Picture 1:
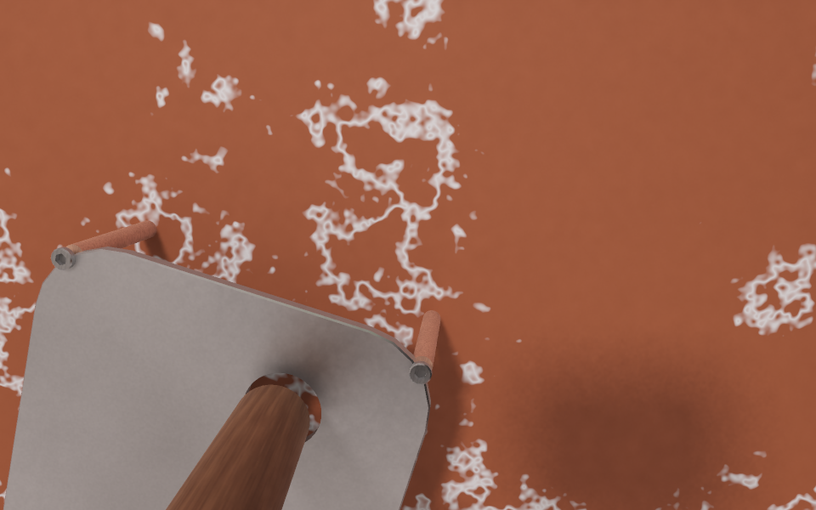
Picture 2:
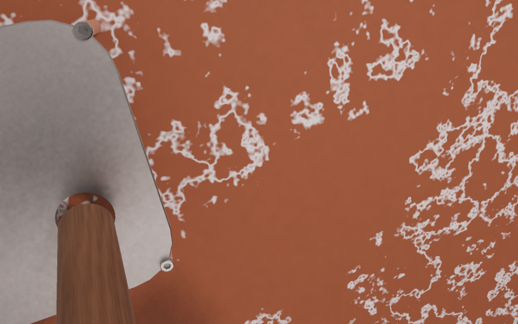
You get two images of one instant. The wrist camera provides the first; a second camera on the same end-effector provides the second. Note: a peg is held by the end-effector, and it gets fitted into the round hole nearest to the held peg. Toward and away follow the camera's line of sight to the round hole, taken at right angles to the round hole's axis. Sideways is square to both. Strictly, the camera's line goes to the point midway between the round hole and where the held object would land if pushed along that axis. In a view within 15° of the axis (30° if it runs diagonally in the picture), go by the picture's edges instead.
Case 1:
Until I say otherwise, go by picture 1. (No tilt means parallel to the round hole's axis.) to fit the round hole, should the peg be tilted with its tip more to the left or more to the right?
right
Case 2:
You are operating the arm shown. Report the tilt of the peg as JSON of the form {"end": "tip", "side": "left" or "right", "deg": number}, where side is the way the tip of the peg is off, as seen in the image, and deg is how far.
{"end": "tip", "side": "left", "deg": 3}
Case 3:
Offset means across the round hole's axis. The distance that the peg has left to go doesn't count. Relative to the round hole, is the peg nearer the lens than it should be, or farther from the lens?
Nearer
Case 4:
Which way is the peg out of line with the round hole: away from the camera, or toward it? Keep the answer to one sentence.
It is out of line toward the camera.
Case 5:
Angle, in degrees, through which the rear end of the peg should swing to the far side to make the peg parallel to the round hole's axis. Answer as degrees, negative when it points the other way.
8
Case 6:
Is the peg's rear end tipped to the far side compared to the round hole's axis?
No
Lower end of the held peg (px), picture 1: (272, 421)
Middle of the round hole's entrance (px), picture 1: (282, 410)
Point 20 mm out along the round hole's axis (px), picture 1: (252, 455)
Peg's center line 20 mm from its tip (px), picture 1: (251, 462)
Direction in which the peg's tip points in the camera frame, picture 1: [-0.02, -0.13, 0.99]
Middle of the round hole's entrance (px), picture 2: (85, 217)
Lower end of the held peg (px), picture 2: (86, 226)
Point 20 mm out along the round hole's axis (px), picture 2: (79, 249)
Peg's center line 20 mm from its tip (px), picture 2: (90, 263)
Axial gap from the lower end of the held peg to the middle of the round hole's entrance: 7.3 mm
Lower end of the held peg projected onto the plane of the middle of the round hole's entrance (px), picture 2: (88, 216)
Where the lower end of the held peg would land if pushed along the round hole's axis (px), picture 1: (281, 406)
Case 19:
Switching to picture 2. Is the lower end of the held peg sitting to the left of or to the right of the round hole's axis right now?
Right
